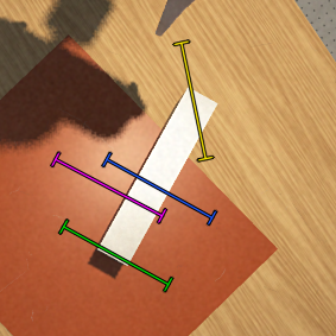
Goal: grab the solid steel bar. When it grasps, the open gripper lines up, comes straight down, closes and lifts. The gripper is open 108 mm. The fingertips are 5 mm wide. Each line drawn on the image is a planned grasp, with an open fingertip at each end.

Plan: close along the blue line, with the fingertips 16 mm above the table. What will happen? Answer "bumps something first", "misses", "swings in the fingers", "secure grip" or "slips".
secure grip
